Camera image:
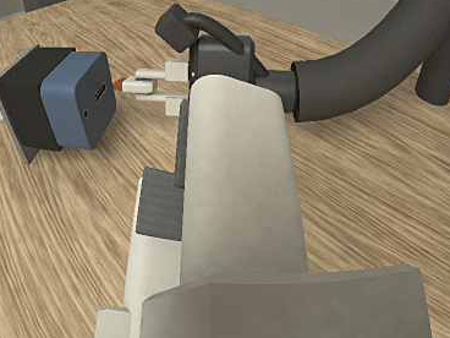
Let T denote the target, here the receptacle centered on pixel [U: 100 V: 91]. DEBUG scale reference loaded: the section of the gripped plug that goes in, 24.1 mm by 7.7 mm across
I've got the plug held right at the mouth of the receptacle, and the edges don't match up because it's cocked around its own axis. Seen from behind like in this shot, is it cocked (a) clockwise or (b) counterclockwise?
a

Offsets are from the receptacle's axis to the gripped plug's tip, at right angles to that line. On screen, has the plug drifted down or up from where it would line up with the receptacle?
Up

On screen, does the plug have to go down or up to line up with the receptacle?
Down

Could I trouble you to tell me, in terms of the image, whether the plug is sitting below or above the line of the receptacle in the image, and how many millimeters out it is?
Above, 9.5 mm

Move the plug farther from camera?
No
